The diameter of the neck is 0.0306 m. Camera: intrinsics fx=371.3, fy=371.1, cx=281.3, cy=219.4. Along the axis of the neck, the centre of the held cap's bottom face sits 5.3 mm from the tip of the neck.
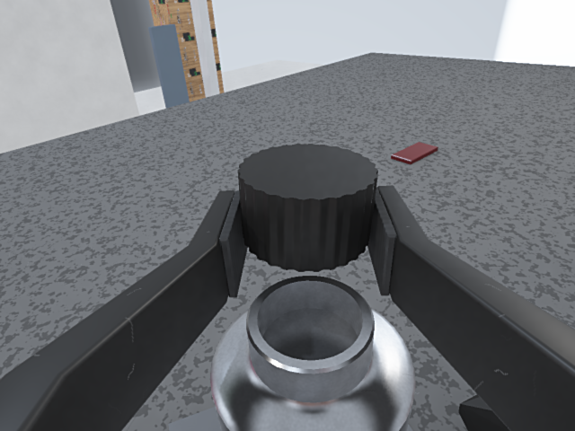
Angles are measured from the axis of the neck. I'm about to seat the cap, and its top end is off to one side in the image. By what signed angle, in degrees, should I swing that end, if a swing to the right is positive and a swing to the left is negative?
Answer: -2.7°
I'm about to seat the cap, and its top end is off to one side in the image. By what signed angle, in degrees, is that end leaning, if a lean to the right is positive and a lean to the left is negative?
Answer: 2.7°
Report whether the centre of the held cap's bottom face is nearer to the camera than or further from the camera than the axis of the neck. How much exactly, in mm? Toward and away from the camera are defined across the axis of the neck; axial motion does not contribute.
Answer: further, 27.7 mm
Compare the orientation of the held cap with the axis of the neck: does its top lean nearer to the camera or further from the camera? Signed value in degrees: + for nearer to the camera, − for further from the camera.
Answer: -1.1
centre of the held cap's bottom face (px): (305, 232)
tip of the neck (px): (309, 315)
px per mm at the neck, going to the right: 4.2
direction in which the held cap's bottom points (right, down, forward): [0.01, 0.86, 0.52]
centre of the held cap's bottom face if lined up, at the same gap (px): (309, 299)
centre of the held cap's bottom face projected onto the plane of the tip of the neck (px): (305, 247)
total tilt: 2.9°
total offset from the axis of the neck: 27.7 mm
